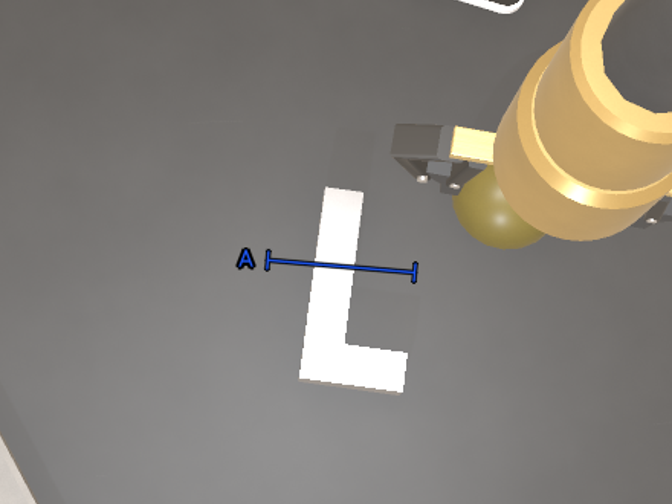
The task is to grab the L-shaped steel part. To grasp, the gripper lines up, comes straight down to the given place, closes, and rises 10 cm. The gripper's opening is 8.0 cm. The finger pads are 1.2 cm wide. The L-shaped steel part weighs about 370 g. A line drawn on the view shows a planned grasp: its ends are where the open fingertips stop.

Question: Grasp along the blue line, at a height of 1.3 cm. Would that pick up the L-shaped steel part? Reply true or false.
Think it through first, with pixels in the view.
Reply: Open fingertips: [267, 260] and [414, 272]
Way in: clear.
The fingers overlap it by 0.3 cm from their tips.
Width at the pads: 2.2 cm
Once gripped, the pads press on it about 5° from head-on.
Weight: about 370 g
Center of mass: [340, 307], 2.2 cm horizontally from the middle of where it's gripped
The pads can hold that.
Answer: true
